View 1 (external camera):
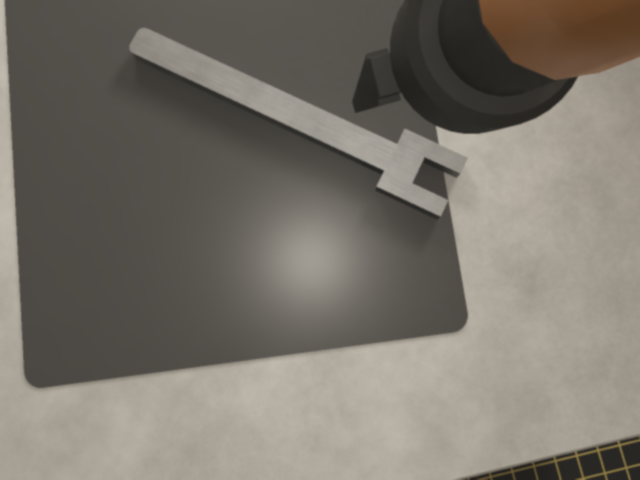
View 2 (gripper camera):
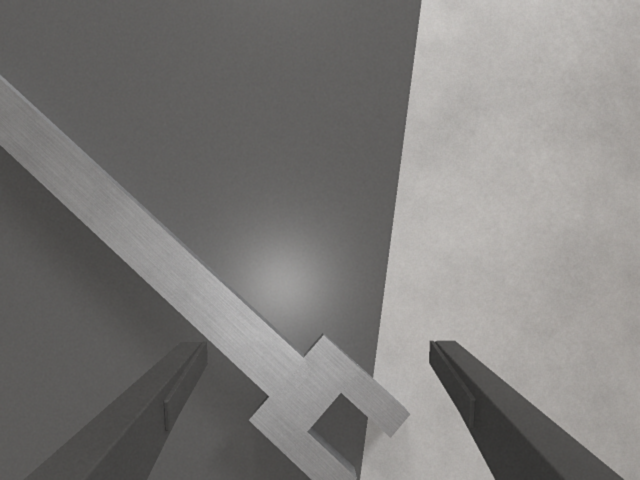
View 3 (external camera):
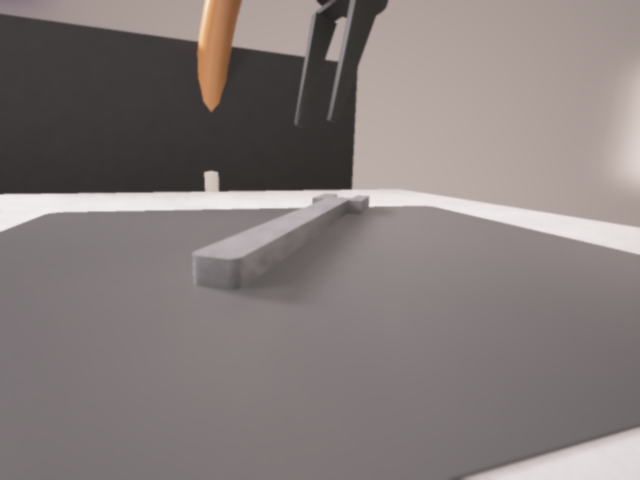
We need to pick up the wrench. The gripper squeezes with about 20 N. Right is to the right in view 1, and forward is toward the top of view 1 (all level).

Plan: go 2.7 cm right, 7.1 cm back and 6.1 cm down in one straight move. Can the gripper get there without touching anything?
Yes.
